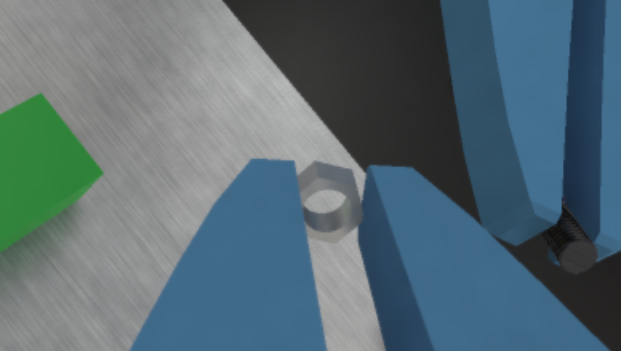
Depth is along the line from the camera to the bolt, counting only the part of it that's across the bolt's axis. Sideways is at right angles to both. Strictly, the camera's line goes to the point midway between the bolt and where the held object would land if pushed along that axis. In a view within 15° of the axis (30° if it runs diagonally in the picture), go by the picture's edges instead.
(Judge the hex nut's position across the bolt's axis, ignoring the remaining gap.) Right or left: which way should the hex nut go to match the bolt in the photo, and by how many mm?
Right, 30.1 mm
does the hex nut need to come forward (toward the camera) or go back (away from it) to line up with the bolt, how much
back, 29.0 mm
